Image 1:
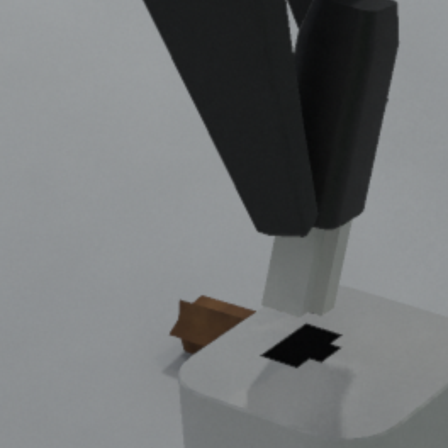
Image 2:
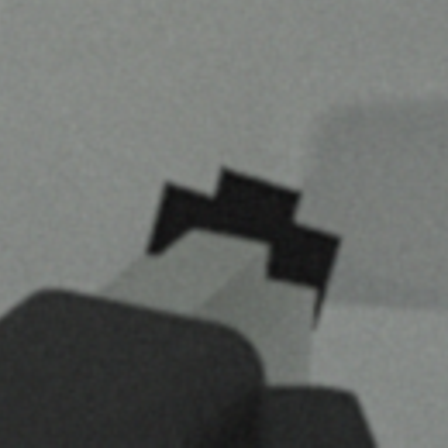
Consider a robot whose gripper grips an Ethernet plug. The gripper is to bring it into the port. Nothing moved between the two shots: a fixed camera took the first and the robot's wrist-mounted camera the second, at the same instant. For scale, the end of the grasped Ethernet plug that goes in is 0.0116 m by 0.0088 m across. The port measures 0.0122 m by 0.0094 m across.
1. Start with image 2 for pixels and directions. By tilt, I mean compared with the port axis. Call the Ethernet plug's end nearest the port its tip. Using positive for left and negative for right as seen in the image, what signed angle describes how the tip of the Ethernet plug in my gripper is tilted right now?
-15.0°

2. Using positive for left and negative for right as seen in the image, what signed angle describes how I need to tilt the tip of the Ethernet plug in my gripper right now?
15.0°

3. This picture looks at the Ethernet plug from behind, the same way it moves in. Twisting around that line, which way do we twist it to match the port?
Clockwise.

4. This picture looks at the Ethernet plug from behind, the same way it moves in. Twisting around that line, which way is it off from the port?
Counterclockwise.

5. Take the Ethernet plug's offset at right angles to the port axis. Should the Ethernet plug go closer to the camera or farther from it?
Closer

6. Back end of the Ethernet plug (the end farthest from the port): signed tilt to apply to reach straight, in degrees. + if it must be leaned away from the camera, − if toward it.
6.5°
